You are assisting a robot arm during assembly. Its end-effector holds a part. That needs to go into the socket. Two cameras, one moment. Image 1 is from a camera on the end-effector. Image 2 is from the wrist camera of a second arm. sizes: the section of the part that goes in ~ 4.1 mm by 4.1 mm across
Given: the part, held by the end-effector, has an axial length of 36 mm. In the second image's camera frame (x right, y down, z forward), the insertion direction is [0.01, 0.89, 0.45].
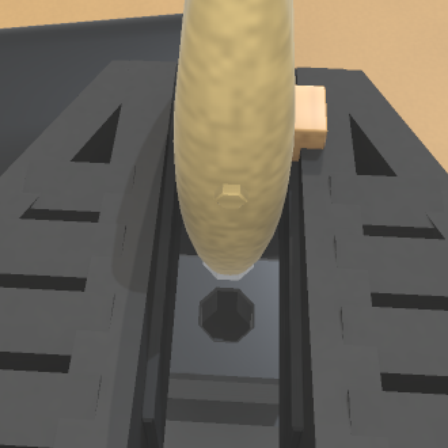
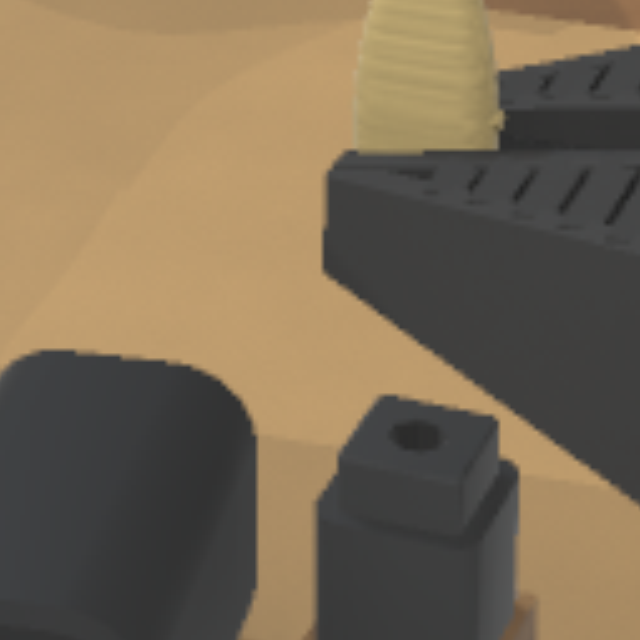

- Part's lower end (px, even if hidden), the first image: (228, 261)
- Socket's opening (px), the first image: (226, 314)
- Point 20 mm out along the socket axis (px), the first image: (230, 209)
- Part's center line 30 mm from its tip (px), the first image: (238, 20)
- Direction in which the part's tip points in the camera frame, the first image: [0.01, 0.65, 0.76]
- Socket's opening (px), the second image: (419, 435)
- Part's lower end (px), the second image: (421, 329)
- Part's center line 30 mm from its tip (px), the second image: (427, 24)
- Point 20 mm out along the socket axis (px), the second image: (423, 243)
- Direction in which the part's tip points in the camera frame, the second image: [0.01, 0.89, 0.45]
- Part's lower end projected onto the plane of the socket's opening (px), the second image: (419, 435)
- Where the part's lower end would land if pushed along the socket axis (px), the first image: (226, 314)
